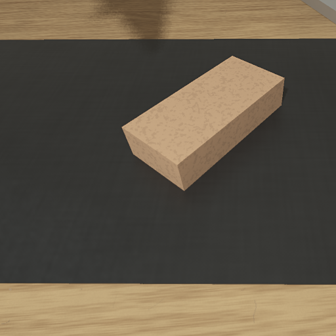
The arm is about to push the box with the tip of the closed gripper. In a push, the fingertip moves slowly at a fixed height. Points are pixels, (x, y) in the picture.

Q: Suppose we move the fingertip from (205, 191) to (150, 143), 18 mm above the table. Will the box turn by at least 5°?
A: Yes
